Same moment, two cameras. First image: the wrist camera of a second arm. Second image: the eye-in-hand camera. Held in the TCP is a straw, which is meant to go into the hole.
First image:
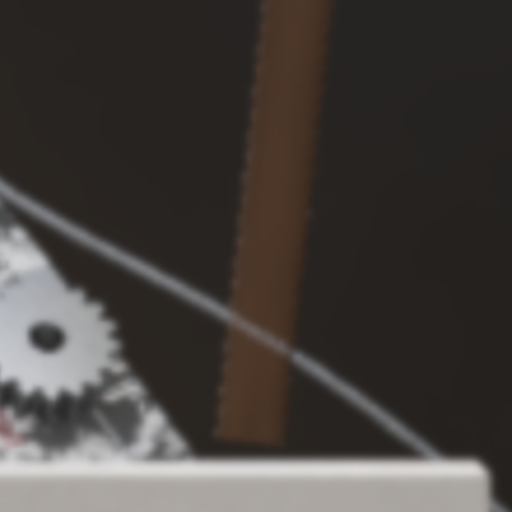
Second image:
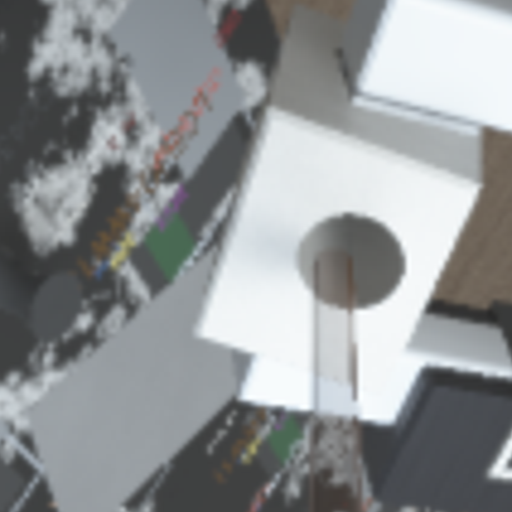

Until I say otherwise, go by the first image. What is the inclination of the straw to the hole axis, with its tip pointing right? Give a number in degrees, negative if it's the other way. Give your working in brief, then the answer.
Tip at (249, 441)
30 mm back along its center line: (295, 28)
If it were straight, that would be at (249, 32)
The difference has a component of 45.4 px right
At about 13.74 px/mm, that's 45.4 / 13.74 = 3.3 mm
Its tail end leans asin(3.3 / 30) = 6° that way, so its tip points left
Answer: -6
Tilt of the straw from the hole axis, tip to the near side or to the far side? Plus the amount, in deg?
3 degrees to the far side
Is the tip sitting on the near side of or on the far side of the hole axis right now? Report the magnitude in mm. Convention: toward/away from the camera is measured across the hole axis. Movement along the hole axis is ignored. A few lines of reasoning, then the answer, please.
The first image: tip at (249, 441), hole at (252, 465)
The second image: tip at (332, 266), hole at (351, 263)
Let g be the gap along the axis, d the offset away from the first image's camera, and s the offset to the right in the first image
s ≈ -0.2 mm
In the first image it looks 1.8 mm out along the axis: 1.0 g - 0.02 d = 1.8
In the second image it looks -2.1 mm across the axis (right is positive): -0.97 d + 0.24 s = -2.1
Solving: g = 1.8 mm, d = 2.1 mm
Answer: 2.1 mm to the far side
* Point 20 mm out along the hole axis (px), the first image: (252, 186)
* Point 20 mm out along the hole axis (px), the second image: (339, 357)
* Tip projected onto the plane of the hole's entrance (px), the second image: (334, 258)
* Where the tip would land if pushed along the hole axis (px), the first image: (249, 466)
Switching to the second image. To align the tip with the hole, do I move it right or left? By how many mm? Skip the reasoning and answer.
2.1 mm right
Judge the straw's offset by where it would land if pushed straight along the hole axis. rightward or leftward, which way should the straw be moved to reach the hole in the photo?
rightward
